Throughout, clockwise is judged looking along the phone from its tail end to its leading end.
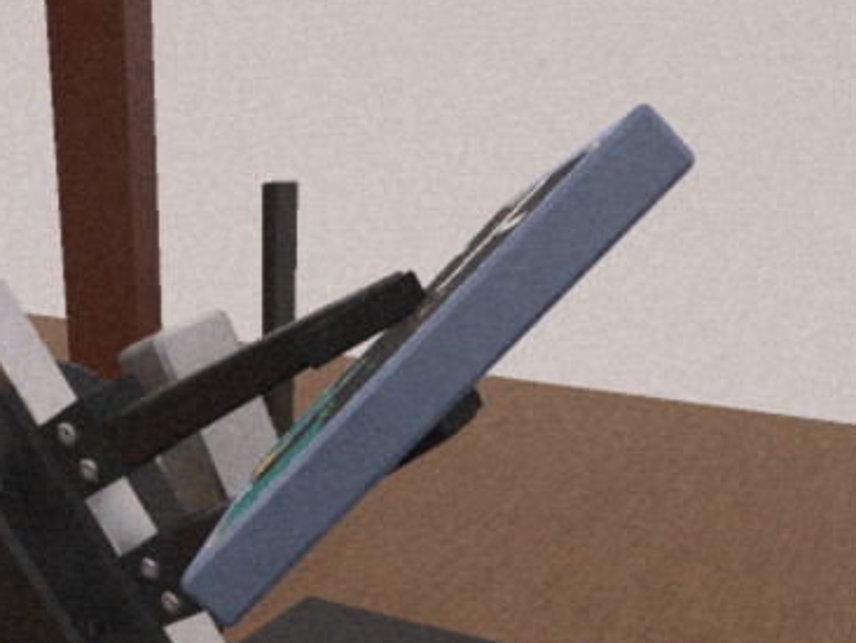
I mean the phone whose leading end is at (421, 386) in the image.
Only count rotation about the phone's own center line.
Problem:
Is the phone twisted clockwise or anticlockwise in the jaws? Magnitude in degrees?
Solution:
16° clockwise

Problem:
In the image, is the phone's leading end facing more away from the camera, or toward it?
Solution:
Toward
